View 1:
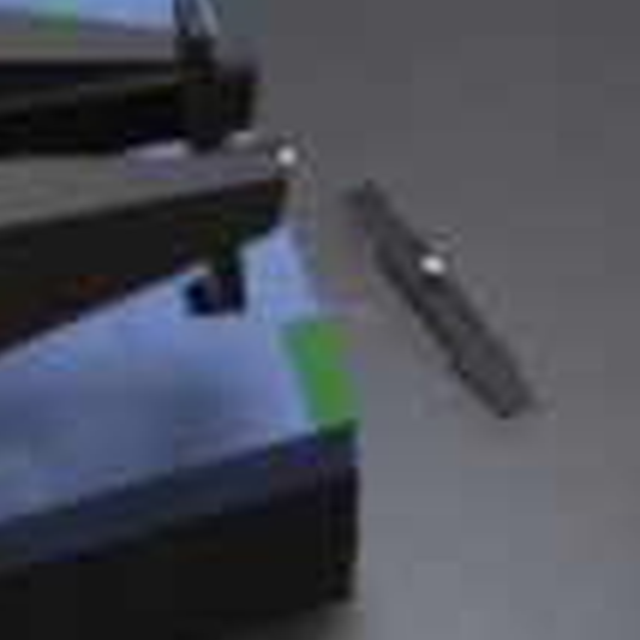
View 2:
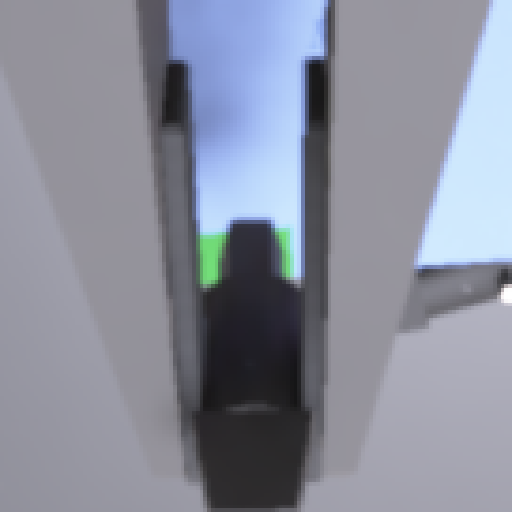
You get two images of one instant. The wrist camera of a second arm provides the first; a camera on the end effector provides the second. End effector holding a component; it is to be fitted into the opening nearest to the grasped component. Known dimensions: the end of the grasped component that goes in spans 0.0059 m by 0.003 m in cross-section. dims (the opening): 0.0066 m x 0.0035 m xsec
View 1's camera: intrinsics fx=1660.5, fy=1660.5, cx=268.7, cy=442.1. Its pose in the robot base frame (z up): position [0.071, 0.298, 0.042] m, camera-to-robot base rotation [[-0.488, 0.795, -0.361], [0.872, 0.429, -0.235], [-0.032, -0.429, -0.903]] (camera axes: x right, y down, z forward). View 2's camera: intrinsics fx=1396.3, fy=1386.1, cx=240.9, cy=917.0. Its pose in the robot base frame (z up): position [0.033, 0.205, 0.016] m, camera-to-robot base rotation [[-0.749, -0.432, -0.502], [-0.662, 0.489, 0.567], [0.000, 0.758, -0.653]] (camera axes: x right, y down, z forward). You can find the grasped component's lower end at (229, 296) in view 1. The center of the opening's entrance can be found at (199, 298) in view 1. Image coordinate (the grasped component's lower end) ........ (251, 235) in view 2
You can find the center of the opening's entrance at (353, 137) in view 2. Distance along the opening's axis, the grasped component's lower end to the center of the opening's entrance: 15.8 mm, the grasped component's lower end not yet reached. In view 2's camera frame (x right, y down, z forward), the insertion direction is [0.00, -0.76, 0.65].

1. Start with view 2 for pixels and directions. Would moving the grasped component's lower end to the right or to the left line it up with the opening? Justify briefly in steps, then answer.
Tip at (251, 235), opening at (353, 137)
Gap along the axis ≈ 15.8 mm
Pushed straight in, it lands at (250, 165)
Its miss has a component of 105.0 px to the left
Scale that way ≈ 10.39 px/mm
Offset = 105.0 / 10.39 = 10.1 mm
So: right
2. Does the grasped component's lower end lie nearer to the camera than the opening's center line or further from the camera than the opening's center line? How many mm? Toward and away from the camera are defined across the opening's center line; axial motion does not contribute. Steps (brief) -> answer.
View 2: tip at (251, 235), opening at (353, 137)
View 1: tip at (229, 296), opening at (199, 298)
Let g be the gap along the axis, d the offset away from view 2's camera, and s the offset to the right in view 2
s ≈ -10.1 mm
In view 2 it looks 5.9 mm out along the axis: 0.35 g + 0.93 d + 0.09 s = 5.9
In view 1 it looks -0.2 mm out along the axis: 0.51 g + 0.16 d + 0.84 s = -0.2
Solving: g = 15.8 mm, d = 1.4 mm
So: 1.4 mm further
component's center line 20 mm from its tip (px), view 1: (215, 191)
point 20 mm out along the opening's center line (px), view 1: (186, 203)
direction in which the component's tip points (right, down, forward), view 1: [0.04, 0.43, 0.90]
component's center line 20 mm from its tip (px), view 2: (252, 339)
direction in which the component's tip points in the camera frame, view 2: [0.00, -0.75, 0.66]
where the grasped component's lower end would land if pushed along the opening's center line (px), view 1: (236, 365)
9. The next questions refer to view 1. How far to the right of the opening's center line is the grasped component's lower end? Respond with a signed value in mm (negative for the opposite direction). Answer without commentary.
3.4
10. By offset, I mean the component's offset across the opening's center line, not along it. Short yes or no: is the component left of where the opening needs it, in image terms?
No
